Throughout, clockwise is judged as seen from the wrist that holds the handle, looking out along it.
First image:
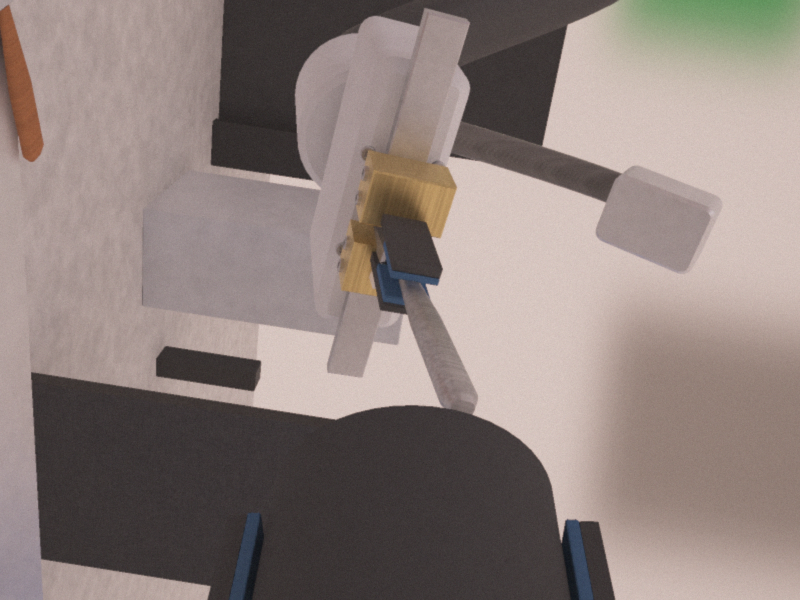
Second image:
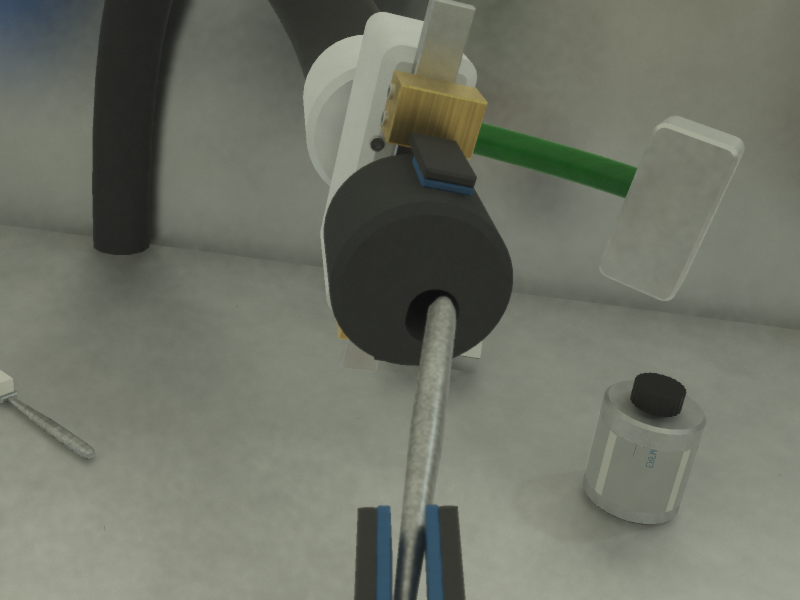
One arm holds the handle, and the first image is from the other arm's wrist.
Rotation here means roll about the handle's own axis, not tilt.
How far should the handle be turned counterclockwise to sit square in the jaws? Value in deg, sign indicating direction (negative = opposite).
-5
